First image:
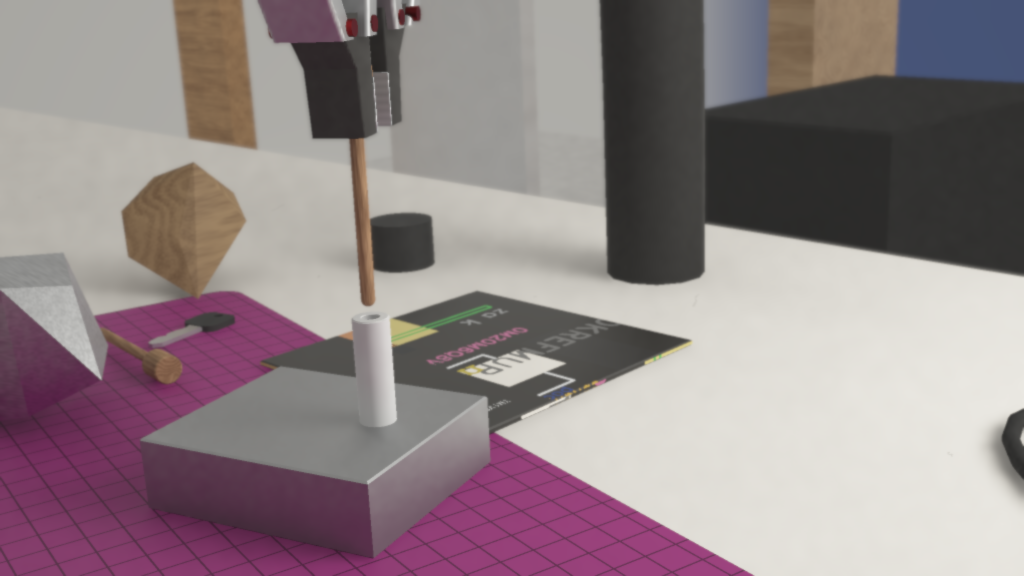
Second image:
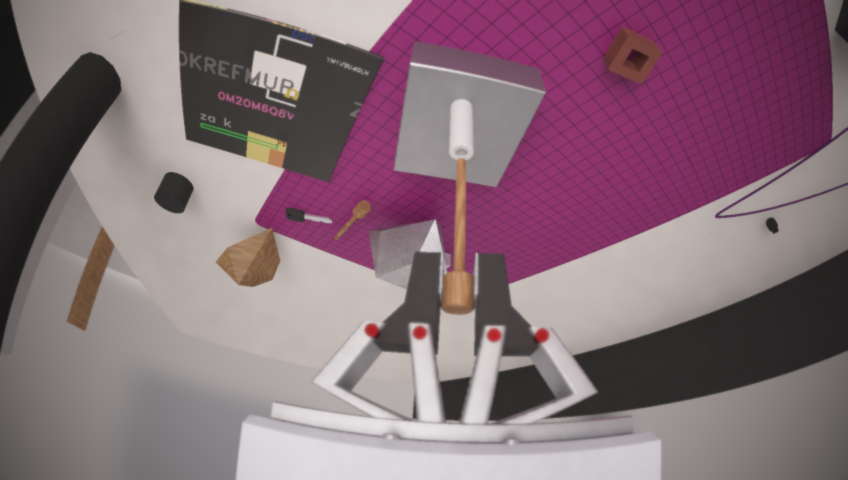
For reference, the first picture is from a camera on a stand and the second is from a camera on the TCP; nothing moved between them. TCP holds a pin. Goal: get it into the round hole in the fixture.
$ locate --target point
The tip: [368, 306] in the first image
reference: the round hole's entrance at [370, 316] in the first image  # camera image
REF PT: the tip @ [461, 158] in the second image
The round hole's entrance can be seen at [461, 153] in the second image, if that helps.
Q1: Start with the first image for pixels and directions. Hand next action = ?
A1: It's lined up and straight, so slide it straight in.
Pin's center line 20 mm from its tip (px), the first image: [363, 238]
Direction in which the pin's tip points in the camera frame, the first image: [0.04, 0.96, 0.27]
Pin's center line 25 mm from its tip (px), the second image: [460, 204]
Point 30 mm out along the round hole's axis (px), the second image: [460, 208]
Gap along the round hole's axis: 3 mm
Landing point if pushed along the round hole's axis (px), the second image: [461, 153]
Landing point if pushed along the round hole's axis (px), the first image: [369, 316]
